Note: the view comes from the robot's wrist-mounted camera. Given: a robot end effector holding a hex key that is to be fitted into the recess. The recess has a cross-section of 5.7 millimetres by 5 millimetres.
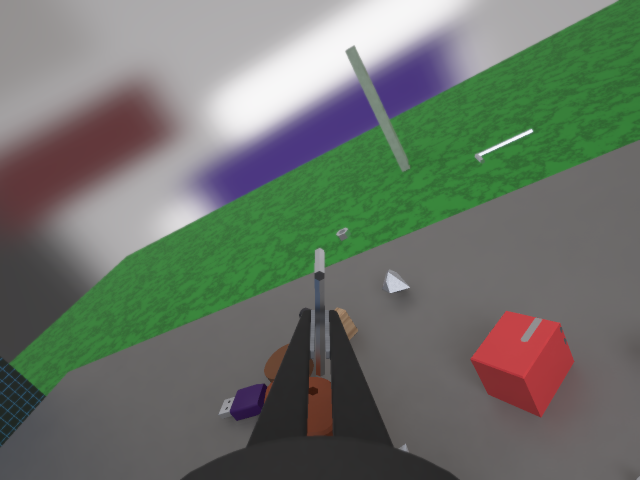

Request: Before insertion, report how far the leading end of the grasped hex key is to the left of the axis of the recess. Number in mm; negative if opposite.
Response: -4
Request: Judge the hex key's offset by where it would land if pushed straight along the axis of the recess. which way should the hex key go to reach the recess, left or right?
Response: left
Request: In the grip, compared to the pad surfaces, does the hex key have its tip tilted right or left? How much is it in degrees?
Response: Right, 0.4°
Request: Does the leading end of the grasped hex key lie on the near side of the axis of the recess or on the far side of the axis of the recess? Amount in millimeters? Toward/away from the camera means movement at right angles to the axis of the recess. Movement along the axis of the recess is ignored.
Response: 0 mm
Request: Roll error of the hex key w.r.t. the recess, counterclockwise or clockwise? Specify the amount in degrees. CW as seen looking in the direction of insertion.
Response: Unclear from this view: probably between 5.0° clockwise and 26.0° counterclockwise. A closer look or another angle would help.
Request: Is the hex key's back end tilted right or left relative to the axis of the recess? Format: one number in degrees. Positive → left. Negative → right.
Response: 0.4
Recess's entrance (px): (312, 390)
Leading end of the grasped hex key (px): (320, 373)
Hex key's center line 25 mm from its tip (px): (320, 330)
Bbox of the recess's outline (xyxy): [307, 386, 317, 395]
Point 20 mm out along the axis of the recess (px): (312, 359)
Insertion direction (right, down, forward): [0.00, 0.91, 0.42]
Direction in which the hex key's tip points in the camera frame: [0.01, 0.91, 0.41]
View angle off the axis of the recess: 44.2°
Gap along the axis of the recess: 12 mm
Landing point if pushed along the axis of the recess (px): (320, 391)
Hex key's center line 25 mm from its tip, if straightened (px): (320, 330)
